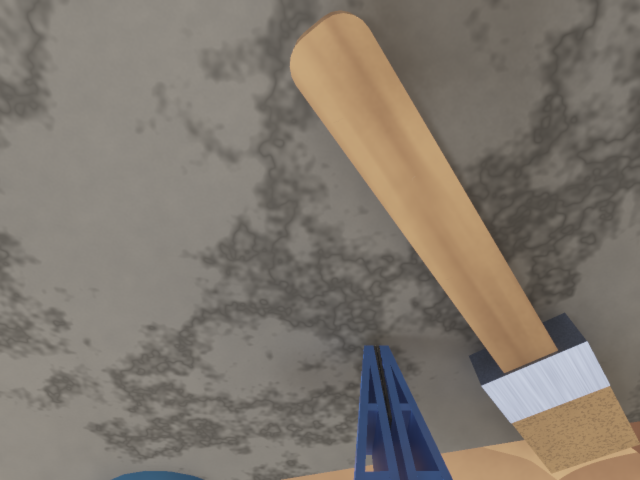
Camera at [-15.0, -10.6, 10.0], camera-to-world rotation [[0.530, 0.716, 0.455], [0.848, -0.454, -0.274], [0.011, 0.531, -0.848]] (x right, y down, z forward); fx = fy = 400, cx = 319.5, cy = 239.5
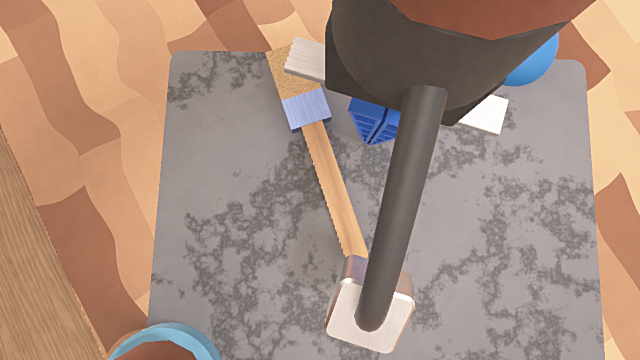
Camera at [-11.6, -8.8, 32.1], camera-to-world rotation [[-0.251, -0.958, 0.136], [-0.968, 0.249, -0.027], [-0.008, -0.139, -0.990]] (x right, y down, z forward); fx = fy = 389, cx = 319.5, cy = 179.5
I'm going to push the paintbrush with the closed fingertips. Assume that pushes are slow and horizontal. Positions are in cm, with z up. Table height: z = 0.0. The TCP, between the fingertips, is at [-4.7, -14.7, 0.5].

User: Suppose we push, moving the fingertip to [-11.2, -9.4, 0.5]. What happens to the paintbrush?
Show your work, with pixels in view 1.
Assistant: The push goes from [374, 361] to [442, 117].
In view 1, it goes mostly up.
The center of mass is at [512, 333].
The push's line passes left of the center of mass.
Pushing up, left of the center of mass, turns it clockwise.
Answer: It slides, and turns clockwise by about 15° (seen from above).
